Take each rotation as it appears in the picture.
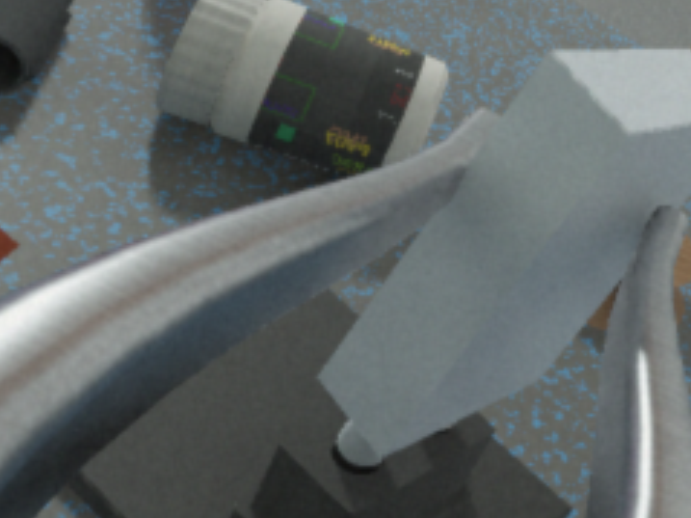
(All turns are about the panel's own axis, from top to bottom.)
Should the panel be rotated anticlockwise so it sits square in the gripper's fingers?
Yes
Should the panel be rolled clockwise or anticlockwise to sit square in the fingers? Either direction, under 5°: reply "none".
Anticlockwise
